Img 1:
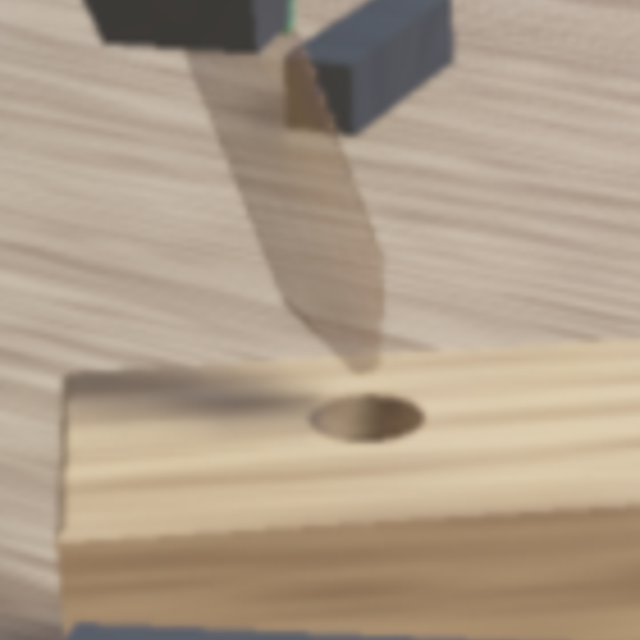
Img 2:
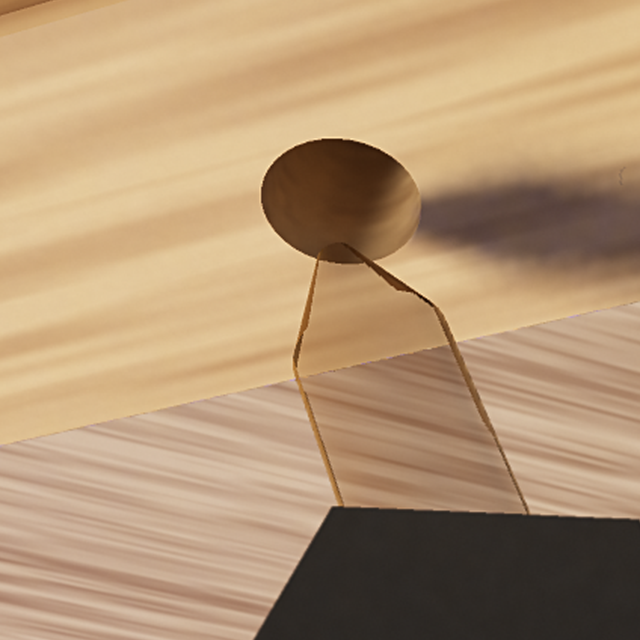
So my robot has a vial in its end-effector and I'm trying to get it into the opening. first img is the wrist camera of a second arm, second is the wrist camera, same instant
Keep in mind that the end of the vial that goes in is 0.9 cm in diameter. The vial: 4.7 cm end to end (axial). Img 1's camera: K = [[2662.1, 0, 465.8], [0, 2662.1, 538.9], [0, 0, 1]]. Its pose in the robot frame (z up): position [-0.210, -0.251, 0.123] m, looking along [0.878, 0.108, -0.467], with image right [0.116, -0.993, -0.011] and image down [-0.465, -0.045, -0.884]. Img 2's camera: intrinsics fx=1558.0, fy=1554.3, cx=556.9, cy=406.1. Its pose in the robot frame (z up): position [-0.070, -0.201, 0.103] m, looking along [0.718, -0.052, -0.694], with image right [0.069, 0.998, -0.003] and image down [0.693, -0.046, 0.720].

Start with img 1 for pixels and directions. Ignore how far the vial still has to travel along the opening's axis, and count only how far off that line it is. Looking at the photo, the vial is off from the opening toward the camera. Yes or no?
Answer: No
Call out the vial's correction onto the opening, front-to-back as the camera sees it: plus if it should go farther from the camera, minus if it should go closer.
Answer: -0.7 mm
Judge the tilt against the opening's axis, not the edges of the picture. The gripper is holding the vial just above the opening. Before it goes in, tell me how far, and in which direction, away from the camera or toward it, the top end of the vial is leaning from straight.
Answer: 7 degrees, away from the camera
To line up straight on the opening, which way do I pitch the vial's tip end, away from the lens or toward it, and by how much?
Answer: Away from the lens, 7°
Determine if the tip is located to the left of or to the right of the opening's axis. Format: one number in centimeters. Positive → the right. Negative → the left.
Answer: 0.02
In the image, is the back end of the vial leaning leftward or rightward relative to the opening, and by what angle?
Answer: Leftward, 19°
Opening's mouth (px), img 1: (367, 418)
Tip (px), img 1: (368, 369)
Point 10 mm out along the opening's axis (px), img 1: (364, 307)
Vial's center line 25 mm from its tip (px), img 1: (258, 87)
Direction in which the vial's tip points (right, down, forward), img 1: [0.34, 0.88, 0.34]
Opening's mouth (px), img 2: (341, 203)
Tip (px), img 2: (335, 257)
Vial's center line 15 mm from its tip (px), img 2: (406, 439)
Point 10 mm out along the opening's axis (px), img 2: (323, 315)
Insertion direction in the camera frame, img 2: [0.00, -0.72, 0.69]
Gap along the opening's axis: 0.41 cm
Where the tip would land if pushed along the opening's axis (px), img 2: (342, 213)
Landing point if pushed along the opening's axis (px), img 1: (369, 414)
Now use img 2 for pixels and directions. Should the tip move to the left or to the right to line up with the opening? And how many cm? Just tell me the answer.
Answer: Left, 0.01 cm
